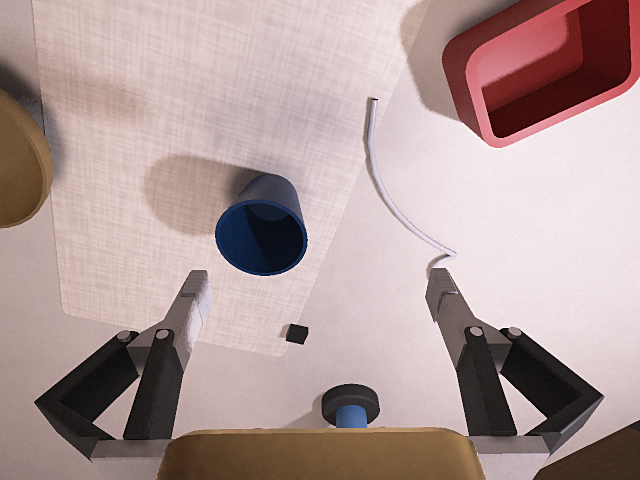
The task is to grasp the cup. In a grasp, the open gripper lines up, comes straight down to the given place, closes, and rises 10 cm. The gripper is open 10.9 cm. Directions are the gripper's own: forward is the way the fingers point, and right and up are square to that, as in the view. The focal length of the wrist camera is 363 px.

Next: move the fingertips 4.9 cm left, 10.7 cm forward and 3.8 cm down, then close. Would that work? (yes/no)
no

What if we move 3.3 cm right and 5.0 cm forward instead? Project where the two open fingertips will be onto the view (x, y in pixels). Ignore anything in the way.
[284, 230] and [461, 229]

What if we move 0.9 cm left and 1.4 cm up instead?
[185, 262] and [412, 261]

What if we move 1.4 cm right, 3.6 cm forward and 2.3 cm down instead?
[252, 273] and [428, 272]

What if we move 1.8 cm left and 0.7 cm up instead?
[171, 275] and [392, 273]
